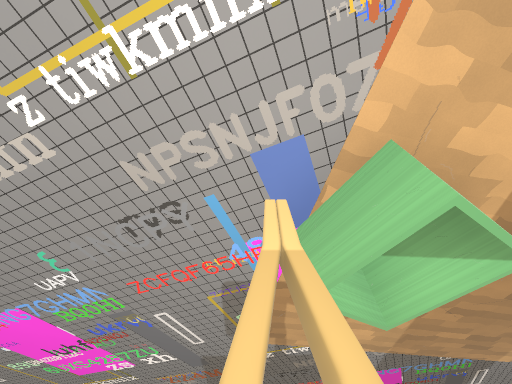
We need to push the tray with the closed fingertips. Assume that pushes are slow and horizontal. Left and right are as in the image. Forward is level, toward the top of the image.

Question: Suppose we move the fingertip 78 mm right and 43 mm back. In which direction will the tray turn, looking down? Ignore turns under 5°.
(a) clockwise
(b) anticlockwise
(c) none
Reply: c
